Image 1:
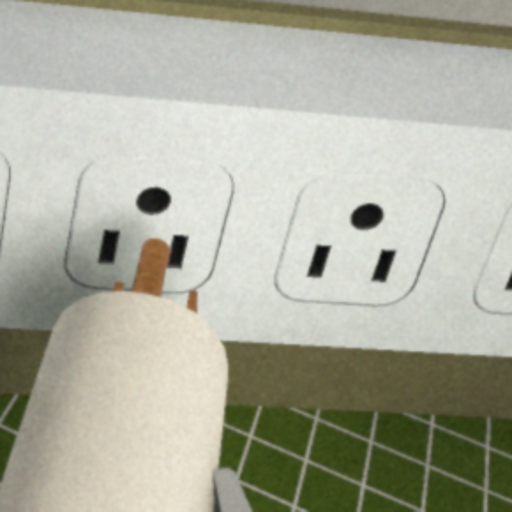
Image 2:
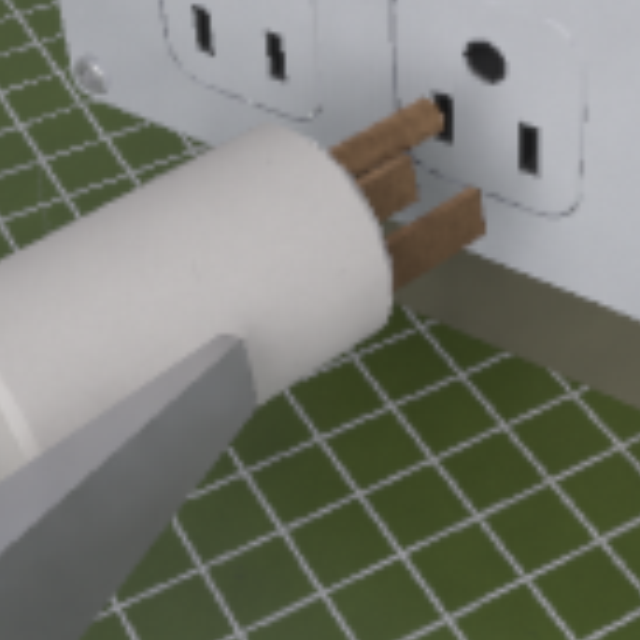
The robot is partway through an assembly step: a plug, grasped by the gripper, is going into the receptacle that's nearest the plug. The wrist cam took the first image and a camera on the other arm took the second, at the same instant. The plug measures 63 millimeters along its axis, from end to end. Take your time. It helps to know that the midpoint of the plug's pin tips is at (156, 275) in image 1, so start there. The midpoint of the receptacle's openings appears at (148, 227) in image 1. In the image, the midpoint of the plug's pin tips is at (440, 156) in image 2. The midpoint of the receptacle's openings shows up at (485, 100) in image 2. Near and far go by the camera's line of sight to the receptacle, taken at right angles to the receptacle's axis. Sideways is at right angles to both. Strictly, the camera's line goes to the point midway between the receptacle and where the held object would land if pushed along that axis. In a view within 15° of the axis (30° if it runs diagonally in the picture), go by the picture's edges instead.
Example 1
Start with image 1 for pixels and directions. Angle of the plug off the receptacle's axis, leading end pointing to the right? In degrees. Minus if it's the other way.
+16
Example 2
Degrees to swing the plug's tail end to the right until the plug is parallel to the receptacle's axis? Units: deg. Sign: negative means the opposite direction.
+16
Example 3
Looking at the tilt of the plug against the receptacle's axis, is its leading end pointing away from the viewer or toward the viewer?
away
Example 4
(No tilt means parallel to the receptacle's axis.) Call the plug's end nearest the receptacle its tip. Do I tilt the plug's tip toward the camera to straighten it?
Yes.
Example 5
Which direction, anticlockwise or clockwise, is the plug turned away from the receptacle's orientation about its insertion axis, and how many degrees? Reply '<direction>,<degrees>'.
anticlockwise,10
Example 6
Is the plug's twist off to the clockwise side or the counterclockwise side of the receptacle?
counterclockwise
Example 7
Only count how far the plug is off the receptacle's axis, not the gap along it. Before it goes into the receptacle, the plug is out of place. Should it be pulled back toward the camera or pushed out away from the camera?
Pulled back
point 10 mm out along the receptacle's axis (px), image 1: (155, 265)
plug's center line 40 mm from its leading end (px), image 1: (112, 475)
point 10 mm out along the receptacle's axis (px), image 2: (442, 143)
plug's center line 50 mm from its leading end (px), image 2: (85, 361)
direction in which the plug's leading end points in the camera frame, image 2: [0.76, -0.43, 0.49]
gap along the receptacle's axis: 11 mm
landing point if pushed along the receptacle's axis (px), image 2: (487, 109)
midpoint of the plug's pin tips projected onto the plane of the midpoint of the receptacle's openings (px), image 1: (148, 232)
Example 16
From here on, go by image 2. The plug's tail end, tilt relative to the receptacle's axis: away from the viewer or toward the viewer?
away
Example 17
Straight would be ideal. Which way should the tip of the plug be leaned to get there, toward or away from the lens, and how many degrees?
Away from the lens, 10°
